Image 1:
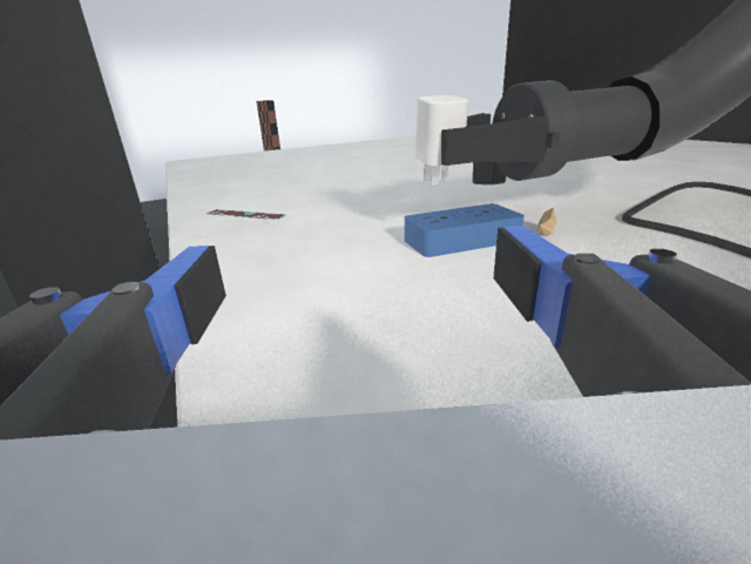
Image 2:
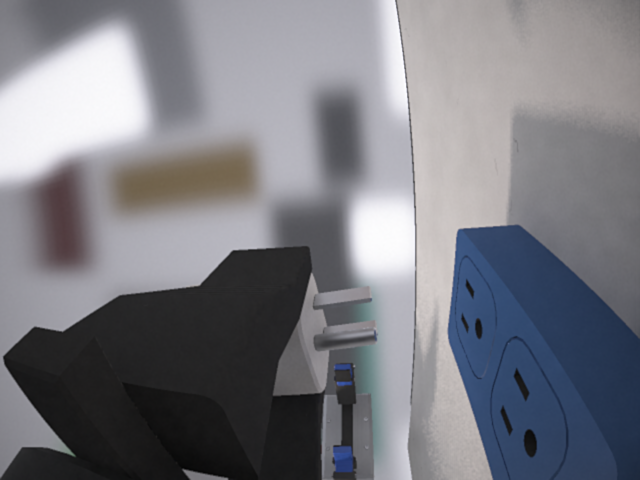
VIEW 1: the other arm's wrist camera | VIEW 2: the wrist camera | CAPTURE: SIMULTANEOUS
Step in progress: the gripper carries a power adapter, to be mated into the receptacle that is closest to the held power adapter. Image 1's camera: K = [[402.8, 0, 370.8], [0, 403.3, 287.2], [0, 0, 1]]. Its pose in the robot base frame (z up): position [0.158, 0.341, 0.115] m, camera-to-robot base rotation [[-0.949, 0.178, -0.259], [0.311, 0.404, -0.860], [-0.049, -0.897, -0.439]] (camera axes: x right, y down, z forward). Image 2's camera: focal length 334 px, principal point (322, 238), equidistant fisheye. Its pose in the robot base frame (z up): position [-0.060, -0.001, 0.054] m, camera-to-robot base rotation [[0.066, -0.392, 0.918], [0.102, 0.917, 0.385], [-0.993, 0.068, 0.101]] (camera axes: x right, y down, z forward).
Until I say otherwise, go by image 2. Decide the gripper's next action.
Swing the power adapter's tail end 5° up in the image and 4° towards the camera, pivoting on its tip. Move the power adapter 1 mm down in the image. Then guide it straight in.
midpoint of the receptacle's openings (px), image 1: (437, 218)
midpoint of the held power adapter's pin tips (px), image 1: (437, 182)
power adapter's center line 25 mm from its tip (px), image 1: (439, 148)
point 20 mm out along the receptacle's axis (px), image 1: (437, 193)
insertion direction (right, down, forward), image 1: [0.05, 0.90, 0.44]
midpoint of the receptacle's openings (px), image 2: (472, 316)
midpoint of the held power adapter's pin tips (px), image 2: (375, 321)
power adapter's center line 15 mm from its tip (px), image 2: (323, 329)
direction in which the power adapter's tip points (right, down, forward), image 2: [0.97, -0.17, -0.15]
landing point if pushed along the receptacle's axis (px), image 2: (472, 312)
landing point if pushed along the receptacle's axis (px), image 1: (436, 218)

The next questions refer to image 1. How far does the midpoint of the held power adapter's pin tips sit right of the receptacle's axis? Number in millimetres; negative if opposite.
-1

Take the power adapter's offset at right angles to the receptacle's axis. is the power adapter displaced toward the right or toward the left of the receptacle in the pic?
toward the left

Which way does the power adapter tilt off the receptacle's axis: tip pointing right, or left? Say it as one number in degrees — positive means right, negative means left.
-2
